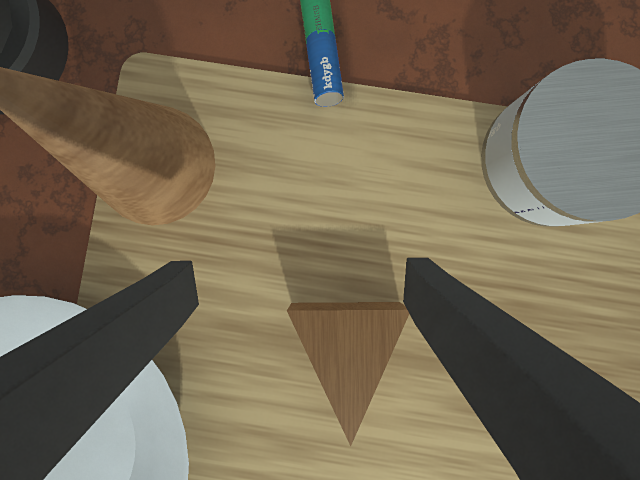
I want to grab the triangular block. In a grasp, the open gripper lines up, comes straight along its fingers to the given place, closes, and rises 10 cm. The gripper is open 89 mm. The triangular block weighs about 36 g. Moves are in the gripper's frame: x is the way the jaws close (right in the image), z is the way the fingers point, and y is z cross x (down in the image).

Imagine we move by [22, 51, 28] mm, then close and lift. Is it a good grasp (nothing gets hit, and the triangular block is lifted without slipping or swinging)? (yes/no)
yes

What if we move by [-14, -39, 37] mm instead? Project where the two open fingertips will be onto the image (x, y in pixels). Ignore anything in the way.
[187, 180] and [363, 177]

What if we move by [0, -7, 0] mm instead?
[193, 267] and [406, 264]
